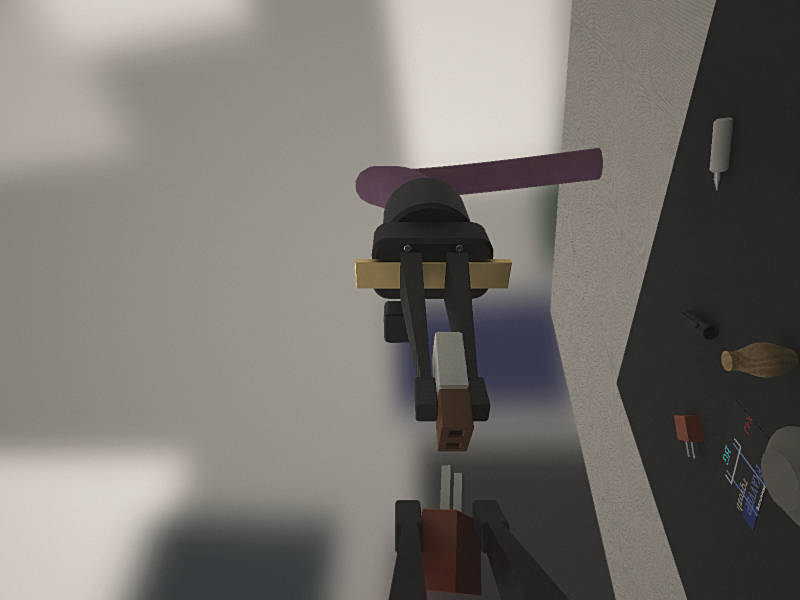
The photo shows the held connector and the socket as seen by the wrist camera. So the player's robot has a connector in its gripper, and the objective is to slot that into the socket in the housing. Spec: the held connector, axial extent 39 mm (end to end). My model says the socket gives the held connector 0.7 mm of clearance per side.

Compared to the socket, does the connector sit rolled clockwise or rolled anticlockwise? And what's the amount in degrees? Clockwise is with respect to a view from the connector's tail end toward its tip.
27.4 deg anticlockwise

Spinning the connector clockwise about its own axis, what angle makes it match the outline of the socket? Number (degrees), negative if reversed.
27.4

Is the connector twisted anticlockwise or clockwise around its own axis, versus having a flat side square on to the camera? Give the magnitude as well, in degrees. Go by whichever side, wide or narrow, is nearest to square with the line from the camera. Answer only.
21.8 deg anticlockwise

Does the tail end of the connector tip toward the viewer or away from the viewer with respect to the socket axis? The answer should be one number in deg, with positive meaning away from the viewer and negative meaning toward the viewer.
6.0

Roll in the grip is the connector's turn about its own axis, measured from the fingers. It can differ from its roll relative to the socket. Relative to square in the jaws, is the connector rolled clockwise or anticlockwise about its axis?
anticlockwise

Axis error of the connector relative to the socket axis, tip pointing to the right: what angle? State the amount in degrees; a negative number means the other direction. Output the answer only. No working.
6.6

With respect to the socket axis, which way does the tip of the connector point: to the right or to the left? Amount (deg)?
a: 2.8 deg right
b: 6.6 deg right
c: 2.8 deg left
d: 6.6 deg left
b
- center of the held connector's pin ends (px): (453, 470)
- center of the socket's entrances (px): (454, 440)
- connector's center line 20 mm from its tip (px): (452, 528)
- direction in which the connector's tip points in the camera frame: [0.10, -0.83, 0.55]
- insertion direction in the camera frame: [0.00, -0.76, 0.65]
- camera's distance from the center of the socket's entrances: 18.4 cm
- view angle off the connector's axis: 77.5 deg
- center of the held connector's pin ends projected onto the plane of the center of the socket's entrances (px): (451, 438)
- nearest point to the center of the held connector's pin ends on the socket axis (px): (457, 471)
